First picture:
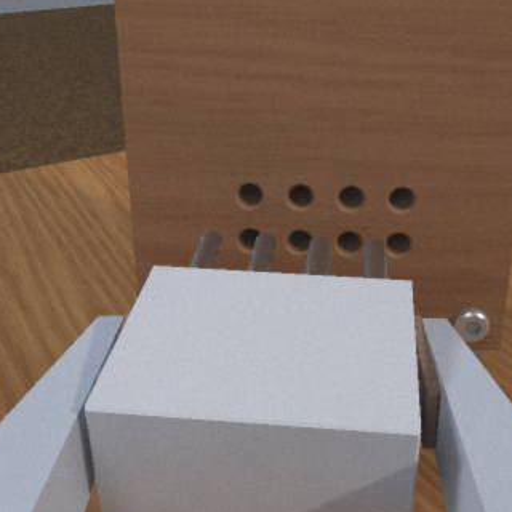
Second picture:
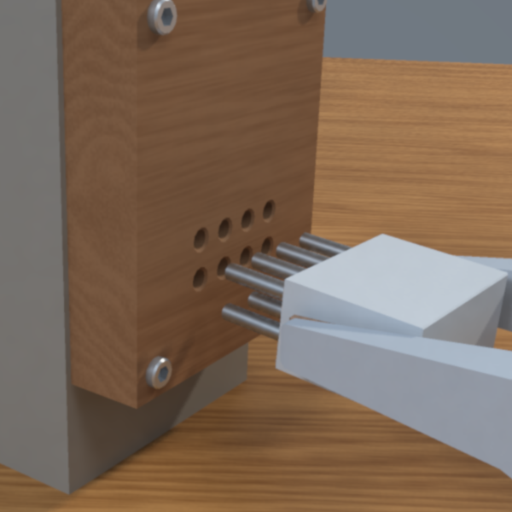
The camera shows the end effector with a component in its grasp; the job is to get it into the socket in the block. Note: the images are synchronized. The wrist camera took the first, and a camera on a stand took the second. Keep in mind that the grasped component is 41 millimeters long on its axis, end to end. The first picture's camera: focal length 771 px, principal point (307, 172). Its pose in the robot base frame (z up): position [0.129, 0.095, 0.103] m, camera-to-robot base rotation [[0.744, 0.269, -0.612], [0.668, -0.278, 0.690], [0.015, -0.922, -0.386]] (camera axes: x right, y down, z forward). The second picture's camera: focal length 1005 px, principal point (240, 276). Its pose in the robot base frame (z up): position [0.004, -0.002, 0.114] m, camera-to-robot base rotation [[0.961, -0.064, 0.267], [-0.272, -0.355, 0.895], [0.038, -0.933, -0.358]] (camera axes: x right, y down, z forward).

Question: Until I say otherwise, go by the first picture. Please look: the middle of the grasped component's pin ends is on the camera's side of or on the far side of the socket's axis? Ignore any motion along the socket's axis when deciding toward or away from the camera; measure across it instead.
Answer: far side

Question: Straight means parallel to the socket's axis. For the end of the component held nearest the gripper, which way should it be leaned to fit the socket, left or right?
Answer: right

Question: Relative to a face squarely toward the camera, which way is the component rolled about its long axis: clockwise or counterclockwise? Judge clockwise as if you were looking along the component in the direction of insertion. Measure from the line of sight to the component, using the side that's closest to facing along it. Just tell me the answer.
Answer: counterclockwise

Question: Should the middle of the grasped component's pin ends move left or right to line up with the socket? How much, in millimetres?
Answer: 4.5 mm right

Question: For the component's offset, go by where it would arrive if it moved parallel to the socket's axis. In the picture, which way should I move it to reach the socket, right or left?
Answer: right

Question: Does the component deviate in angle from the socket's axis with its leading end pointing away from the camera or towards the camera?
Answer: towards
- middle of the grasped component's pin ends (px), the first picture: (292, 266)
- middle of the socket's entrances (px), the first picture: (324, 221)
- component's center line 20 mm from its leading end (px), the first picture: (276, 352)
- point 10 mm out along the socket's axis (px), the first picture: (324, 251)
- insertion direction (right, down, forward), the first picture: [0.03, -0.39, 0.92]
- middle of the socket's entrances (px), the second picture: (236, 243)
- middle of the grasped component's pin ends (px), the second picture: (266, 274)
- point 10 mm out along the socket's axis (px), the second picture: (278, 254)
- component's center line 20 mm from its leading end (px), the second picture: (355, 306)
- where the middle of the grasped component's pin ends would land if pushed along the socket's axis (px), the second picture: (222, 262)
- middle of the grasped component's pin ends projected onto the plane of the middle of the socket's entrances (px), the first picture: (295, 235)
